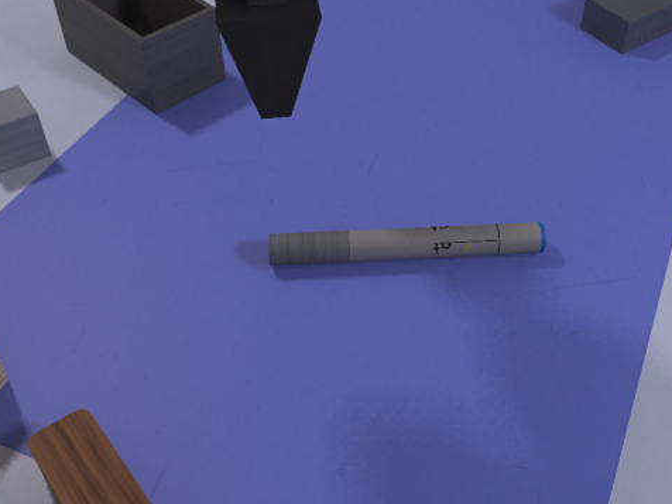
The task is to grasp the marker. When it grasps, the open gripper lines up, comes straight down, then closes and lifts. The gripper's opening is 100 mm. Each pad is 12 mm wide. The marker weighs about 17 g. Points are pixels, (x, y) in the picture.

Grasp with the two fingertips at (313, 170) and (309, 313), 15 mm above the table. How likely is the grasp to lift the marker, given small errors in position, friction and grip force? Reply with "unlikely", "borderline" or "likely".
unlikely
